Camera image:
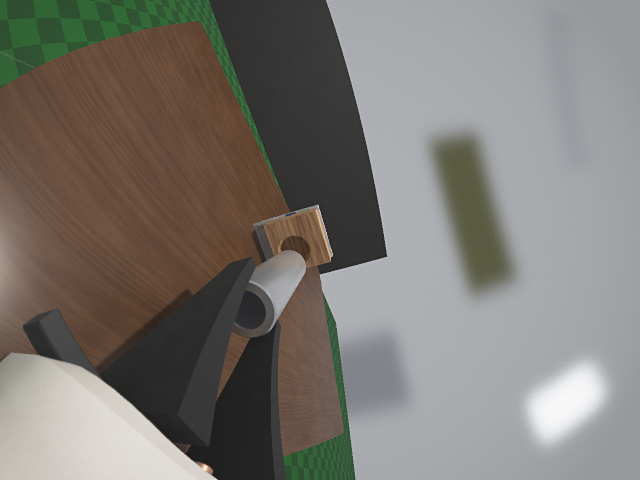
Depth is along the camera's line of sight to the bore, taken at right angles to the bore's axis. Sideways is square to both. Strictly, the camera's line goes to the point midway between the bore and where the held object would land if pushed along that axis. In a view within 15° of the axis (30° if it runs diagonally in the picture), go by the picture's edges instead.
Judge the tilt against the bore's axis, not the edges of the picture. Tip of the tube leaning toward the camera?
No

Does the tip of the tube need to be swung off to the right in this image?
No.

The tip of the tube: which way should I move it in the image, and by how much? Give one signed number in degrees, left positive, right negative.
6°
